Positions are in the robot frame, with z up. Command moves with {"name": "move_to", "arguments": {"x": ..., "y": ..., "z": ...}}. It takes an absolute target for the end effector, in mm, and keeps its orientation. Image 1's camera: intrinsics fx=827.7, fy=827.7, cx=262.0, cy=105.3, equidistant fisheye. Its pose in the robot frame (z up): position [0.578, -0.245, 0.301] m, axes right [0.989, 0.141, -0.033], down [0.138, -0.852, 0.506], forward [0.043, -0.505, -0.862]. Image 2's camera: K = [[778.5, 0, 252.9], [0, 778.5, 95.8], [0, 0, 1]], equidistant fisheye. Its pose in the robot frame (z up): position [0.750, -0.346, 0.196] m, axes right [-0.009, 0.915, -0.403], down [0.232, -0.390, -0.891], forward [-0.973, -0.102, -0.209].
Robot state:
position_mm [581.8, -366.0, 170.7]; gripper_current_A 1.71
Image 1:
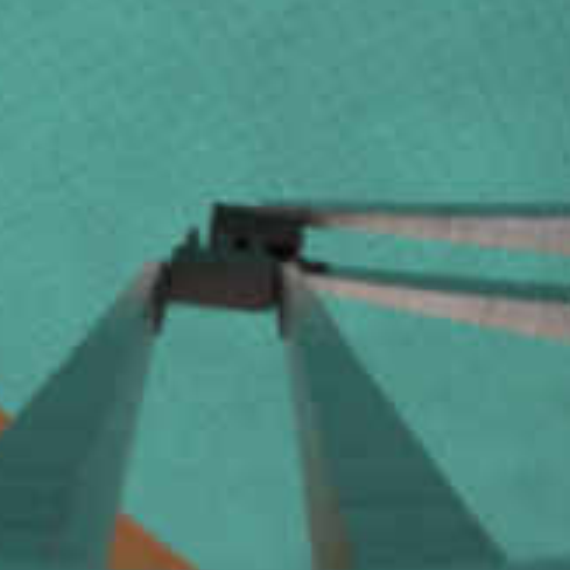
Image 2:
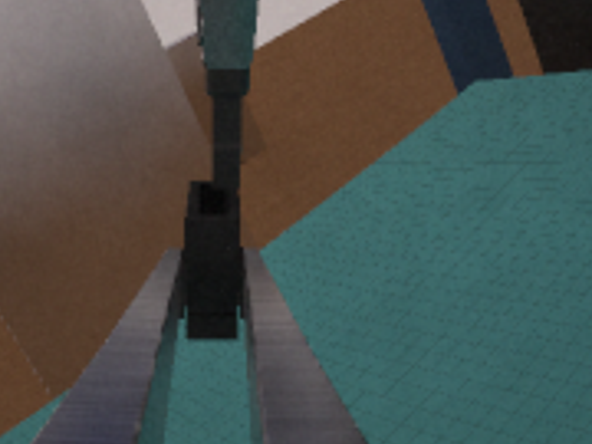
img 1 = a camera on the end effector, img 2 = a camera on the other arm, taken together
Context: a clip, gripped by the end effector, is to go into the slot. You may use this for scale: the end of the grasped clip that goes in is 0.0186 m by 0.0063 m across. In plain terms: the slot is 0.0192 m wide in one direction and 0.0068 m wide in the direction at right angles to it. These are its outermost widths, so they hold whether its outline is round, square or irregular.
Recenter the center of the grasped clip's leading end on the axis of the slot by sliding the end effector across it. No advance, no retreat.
{"name": "move_to", "arguments": {"x": 589.9, "y": -368.2, "z": 171.7}}
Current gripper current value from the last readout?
1.71 A
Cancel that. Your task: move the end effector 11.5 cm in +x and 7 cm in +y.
{"name": "move_to", "arguments": {"x": 696.8, "y": -296.0, "z": 170.7}}
